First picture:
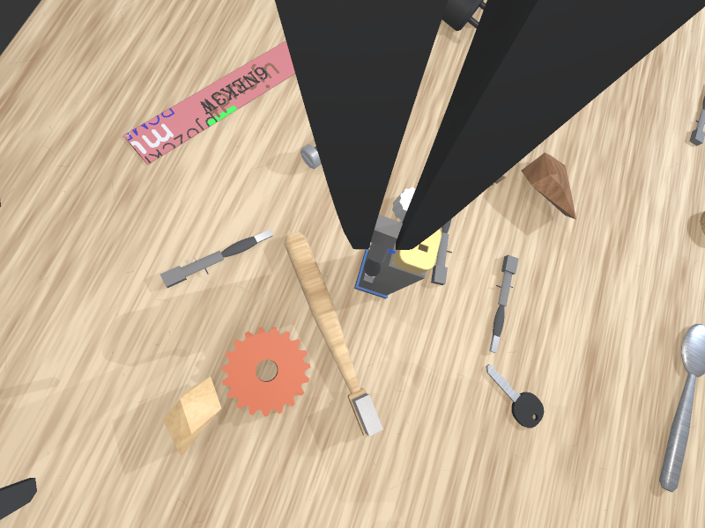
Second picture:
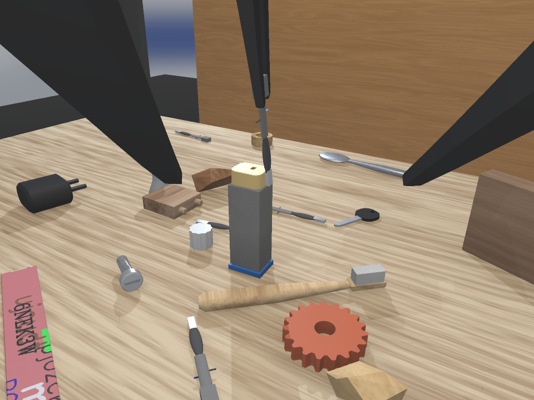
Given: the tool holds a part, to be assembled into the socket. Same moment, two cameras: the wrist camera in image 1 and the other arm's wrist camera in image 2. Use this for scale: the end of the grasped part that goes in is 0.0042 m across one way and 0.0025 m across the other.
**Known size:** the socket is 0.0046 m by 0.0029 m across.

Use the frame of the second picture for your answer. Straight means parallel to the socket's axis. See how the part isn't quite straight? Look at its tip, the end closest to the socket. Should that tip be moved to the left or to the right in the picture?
Left

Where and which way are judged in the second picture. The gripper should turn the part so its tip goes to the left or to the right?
So the tip goes to the left.

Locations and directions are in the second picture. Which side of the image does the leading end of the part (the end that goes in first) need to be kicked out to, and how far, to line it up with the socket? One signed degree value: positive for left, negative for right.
5°

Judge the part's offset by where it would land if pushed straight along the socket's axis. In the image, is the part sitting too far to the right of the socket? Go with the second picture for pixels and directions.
Yes

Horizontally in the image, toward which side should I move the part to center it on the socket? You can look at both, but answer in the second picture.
The left.

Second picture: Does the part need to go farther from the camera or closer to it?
Farther from the camera, by 30 mm.

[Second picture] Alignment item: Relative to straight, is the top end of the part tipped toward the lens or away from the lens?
The top end is tipped 9° toward the lens.

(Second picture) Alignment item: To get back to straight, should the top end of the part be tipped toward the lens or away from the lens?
The top end should be tipped 9° away from the lens.
